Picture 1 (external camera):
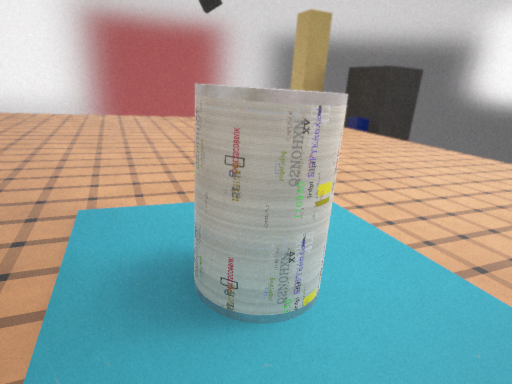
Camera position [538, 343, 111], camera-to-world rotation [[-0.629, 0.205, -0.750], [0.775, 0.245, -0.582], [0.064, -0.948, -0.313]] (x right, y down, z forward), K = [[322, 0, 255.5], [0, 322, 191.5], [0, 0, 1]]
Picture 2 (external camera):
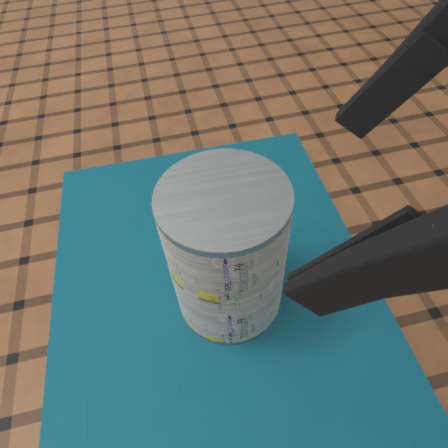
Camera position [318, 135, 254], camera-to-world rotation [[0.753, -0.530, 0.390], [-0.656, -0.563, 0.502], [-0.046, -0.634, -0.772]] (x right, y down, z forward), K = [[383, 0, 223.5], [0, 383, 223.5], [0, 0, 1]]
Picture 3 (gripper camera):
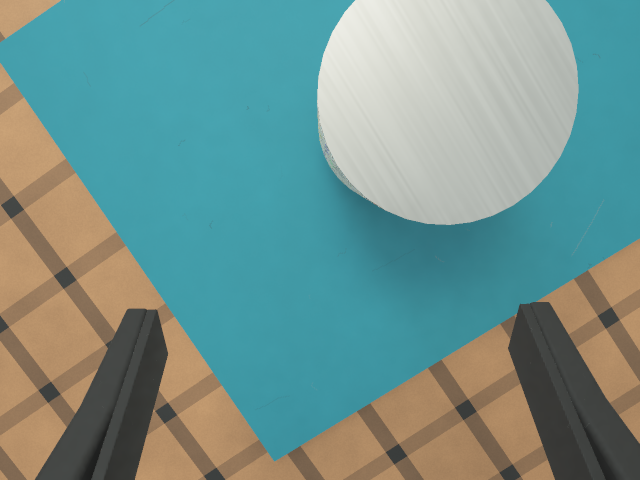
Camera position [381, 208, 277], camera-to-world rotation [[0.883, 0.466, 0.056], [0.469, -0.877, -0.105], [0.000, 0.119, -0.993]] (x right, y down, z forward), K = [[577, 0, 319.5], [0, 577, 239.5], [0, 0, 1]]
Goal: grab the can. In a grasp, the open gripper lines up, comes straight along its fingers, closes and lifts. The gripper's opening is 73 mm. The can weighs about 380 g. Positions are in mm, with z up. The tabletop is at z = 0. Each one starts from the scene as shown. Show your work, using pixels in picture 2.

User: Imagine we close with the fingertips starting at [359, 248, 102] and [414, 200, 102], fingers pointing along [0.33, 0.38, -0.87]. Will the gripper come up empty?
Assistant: Open fingertips: [150, 246] and [298, 242]
Their height above the table: 102 mm
Way in: clear.
The fingers overlap it by 12 mm from their tips.
They meet a corner or a slope.
That's too steep for friction to hold.
Answer: Yes

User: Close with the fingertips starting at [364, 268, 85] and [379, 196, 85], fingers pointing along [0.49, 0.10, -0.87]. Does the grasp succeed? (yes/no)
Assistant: Open fingertips: [144, 238] and [251, 307]
Their height above the table: 85 mm
Way in: clear.
The fingers overlap it by 17 mm from their tips.
They meet a corner or a slope.
That's too steep for friction to hold.
Answer: no
